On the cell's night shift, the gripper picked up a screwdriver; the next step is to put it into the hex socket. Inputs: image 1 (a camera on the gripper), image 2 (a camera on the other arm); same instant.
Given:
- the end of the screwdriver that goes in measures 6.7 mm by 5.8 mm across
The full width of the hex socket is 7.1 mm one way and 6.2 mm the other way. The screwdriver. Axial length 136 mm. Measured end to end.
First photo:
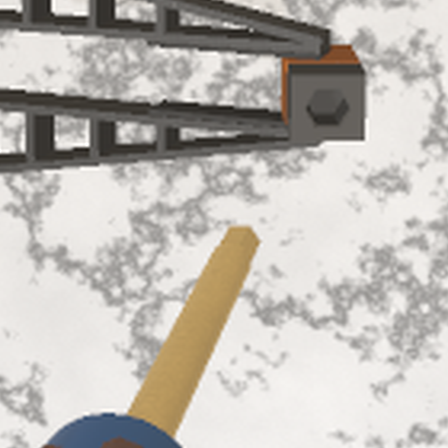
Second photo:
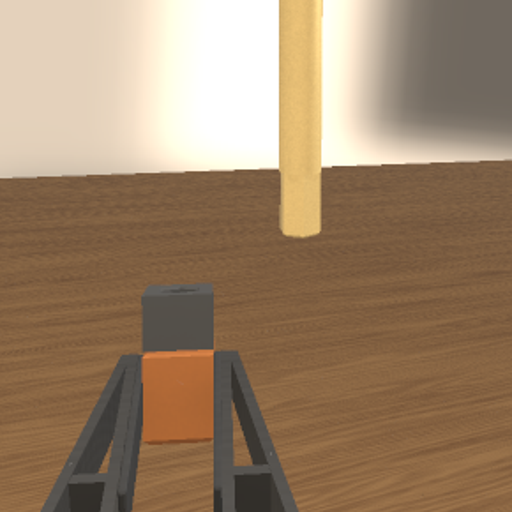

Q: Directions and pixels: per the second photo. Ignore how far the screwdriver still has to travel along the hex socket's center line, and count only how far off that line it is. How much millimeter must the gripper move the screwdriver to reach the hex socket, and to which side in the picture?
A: 20 mm to the left

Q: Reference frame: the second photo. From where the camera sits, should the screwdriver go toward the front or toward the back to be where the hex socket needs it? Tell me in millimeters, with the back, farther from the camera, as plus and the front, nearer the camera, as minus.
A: +15 mm

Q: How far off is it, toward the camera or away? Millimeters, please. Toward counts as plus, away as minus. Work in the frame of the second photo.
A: +15 mm

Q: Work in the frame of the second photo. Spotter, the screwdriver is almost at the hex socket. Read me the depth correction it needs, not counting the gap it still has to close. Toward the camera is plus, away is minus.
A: -15 mm

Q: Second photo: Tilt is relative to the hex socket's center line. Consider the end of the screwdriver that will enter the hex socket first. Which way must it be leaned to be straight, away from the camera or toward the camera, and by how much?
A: Toward the camera, 12.2°

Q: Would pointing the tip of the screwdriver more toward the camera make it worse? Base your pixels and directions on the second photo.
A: No

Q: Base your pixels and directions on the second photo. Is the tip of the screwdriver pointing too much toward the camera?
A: No
